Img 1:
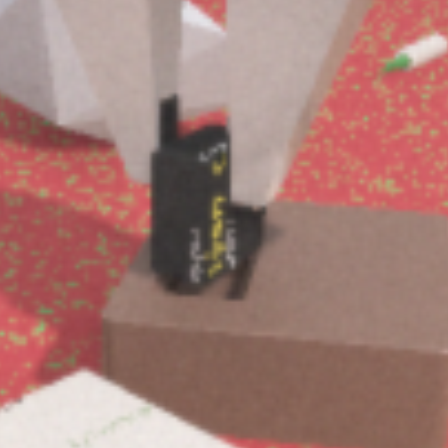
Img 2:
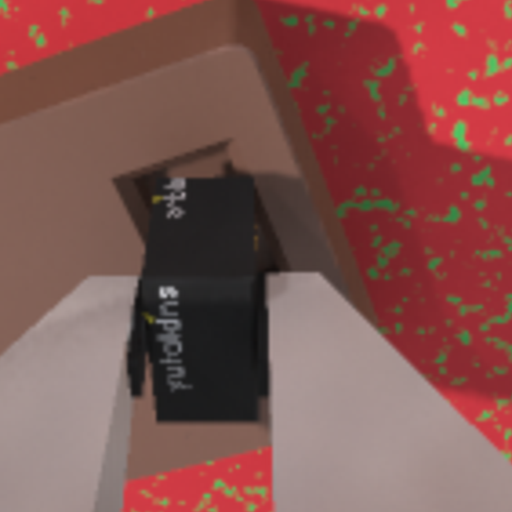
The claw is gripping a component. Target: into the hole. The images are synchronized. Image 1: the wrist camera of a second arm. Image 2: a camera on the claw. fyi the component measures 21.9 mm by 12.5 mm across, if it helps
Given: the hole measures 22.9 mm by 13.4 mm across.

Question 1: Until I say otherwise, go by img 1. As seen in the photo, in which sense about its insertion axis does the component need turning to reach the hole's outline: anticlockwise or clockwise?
anticlockwise
